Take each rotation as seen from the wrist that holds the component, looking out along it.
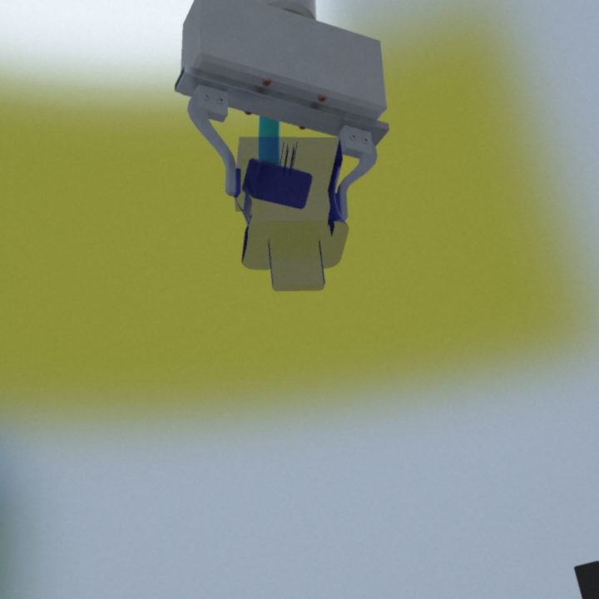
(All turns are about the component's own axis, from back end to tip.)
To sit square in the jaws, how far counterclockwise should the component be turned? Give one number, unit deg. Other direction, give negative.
17.9

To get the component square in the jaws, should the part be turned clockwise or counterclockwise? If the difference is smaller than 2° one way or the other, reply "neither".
counterclockwise
